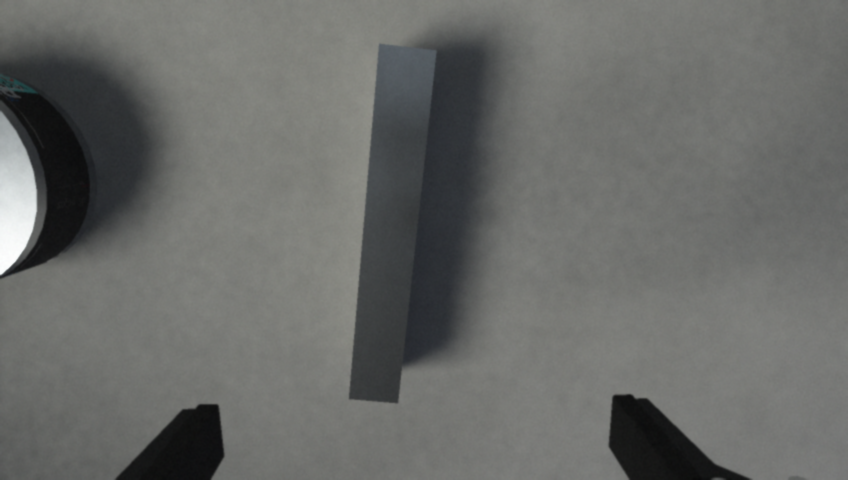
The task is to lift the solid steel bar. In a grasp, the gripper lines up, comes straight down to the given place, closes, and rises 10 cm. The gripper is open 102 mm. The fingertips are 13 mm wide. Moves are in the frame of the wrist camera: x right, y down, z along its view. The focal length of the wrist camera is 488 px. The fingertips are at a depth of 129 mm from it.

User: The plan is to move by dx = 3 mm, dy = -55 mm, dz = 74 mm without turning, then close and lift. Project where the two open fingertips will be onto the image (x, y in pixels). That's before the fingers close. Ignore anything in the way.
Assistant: (303, 226) and (549, 222)

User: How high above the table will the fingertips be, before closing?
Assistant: 17 mm

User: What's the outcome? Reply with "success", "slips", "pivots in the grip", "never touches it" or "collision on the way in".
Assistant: success

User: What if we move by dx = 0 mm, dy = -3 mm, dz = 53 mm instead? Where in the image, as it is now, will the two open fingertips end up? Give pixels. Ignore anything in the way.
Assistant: (281, 367) and (556, 361)

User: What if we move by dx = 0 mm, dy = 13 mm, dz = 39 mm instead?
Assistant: (268, 423) and (566, 416)

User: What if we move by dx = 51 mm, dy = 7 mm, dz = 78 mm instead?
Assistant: (420, 375) and (659, 370)

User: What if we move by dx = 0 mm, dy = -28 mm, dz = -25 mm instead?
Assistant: (174, 345) and (653, 335)
